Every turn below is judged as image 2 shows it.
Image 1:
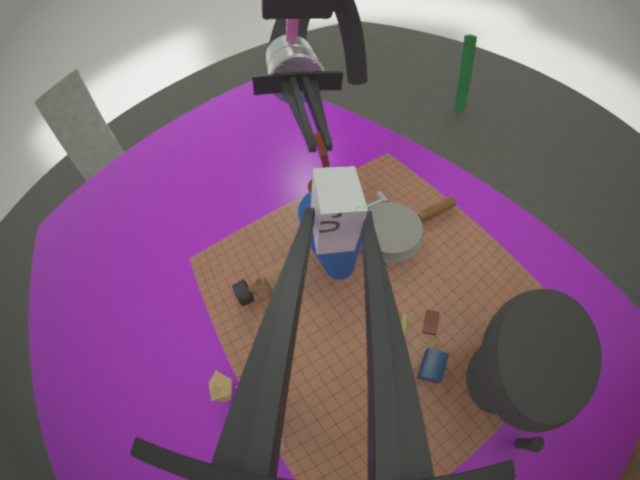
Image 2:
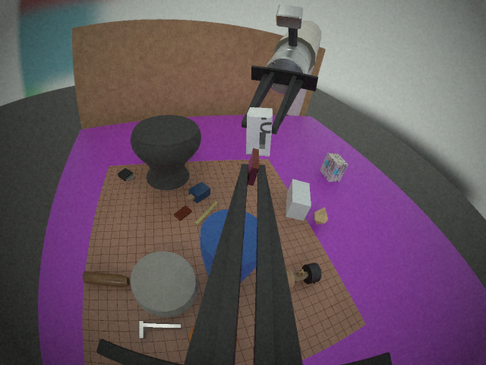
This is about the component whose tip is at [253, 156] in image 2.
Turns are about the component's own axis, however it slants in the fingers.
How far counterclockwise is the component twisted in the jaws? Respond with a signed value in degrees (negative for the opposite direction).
-12
